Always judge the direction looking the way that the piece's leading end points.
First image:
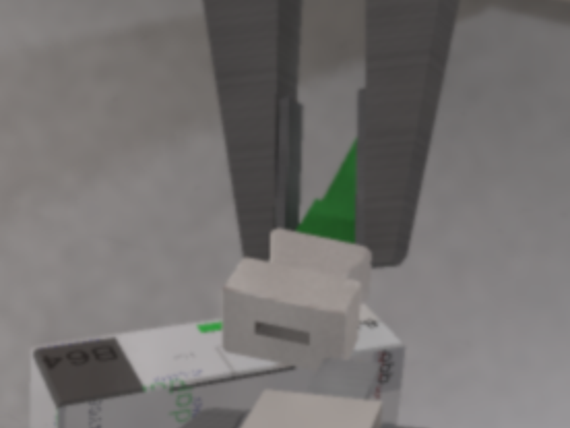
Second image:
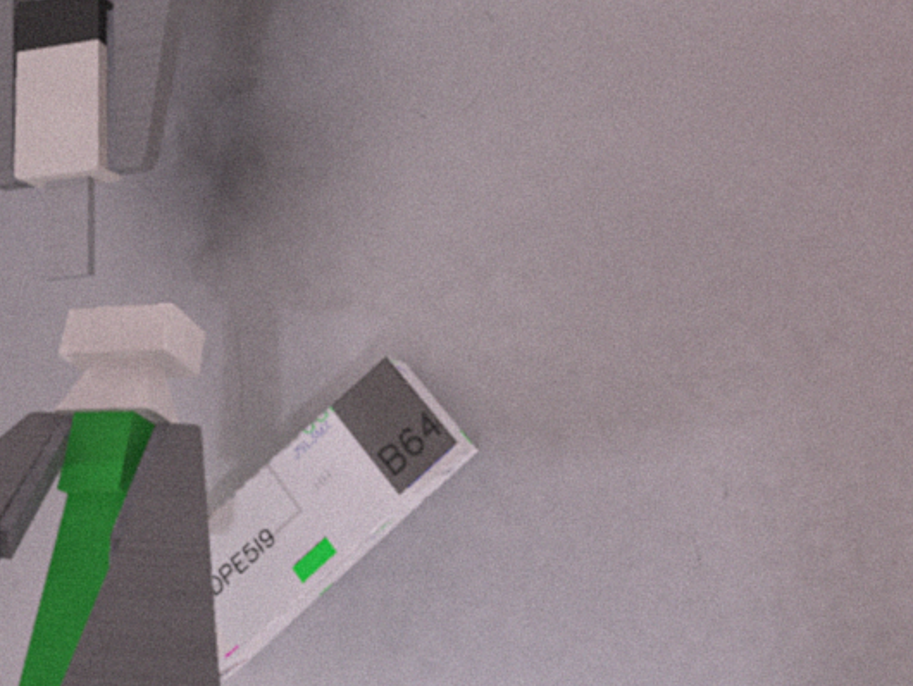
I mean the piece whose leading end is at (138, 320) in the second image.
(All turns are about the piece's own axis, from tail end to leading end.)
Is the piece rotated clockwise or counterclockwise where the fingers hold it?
Counterclockwise
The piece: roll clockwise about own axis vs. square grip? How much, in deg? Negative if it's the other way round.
-21
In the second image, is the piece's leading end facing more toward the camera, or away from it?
Away
